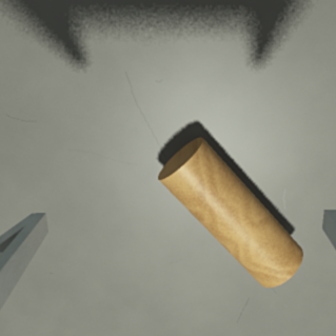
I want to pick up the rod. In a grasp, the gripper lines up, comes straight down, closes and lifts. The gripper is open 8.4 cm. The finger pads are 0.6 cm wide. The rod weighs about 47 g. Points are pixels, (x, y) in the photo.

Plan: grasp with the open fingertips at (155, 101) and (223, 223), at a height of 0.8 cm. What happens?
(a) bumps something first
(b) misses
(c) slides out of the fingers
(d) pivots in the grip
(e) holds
a
